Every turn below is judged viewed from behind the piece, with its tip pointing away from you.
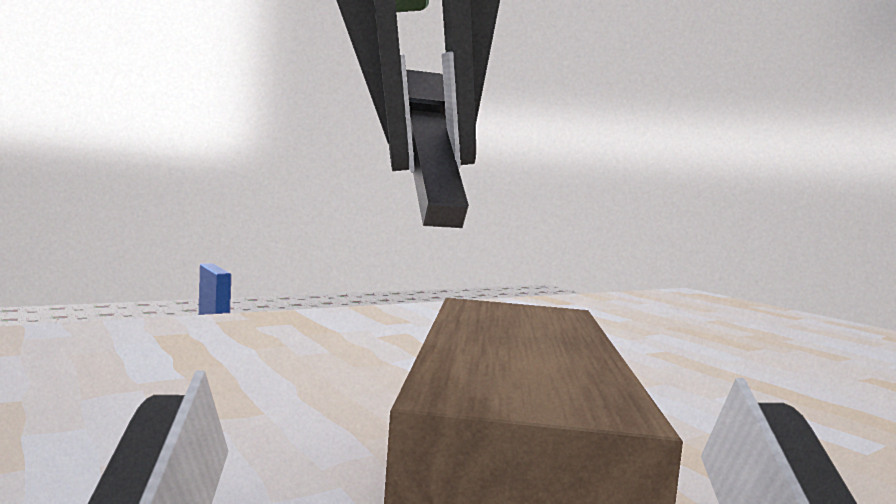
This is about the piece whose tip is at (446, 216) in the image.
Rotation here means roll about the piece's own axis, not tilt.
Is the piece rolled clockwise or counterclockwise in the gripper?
counterclockwise
